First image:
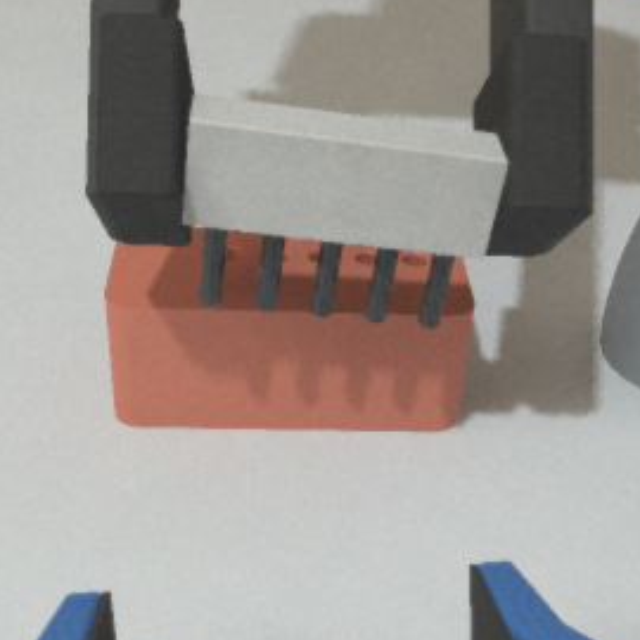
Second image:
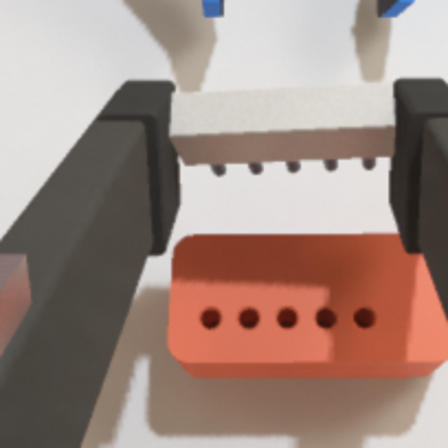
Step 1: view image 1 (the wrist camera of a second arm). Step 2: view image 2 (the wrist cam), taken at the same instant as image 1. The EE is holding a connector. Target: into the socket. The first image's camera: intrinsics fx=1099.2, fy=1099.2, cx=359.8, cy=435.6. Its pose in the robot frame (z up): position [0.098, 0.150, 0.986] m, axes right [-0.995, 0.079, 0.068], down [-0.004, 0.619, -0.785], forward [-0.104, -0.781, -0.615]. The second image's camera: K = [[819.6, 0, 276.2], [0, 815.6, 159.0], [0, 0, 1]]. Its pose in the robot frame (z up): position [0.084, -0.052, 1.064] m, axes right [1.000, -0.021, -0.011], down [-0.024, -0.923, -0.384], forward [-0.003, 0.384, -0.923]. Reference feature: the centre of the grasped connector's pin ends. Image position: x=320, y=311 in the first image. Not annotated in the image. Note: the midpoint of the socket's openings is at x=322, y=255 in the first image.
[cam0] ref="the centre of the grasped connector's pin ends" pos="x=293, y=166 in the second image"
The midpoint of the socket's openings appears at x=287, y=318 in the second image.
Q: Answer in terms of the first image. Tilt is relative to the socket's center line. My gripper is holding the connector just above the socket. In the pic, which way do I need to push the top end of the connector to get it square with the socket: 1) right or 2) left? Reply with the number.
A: 2

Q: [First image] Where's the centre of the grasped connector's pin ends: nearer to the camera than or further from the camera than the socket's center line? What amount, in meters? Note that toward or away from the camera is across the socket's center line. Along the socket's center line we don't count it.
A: Nearer, 0.031 m
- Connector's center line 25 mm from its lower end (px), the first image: x=347, y=150
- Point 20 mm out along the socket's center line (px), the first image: x=327, y=145
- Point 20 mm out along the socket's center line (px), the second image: x=287, y=296
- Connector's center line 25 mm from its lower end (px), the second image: x=282, y=116
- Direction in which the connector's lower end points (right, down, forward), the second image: [0.10, 0.38, 0.92]
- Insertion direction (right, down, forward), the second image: [0.01, 0.38, 0.92]
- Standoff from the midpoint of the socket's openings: 0.008 m
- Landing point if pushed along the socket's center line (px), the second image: x=293, y=180
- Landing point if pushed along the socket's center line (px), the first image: x=318, y=356
